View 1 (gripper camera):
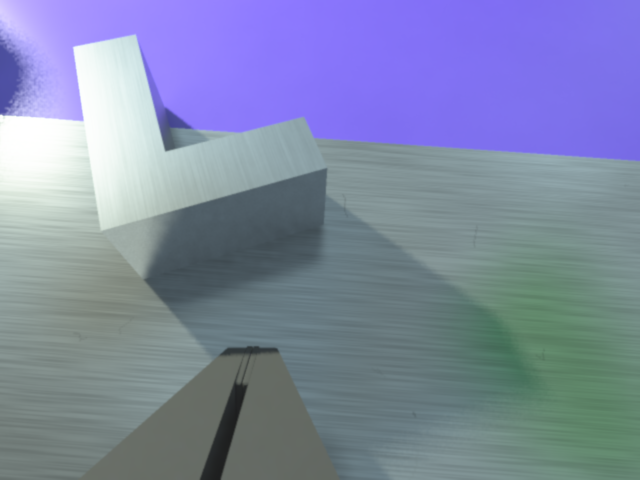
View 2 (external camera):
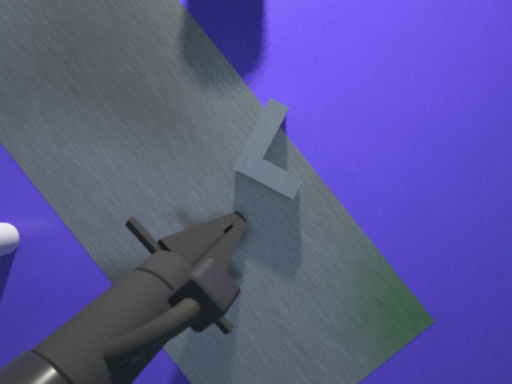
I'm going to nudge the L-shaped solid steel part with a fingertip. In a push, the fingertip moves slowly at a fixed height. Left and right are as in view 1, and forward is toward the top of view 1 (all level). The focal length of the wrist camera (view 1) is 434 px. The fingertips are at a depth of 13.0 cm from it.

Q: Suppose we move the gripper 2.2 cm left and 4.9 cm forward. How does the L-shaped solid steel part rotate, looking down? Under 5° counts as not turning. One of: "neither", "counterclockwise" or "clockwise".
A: neither
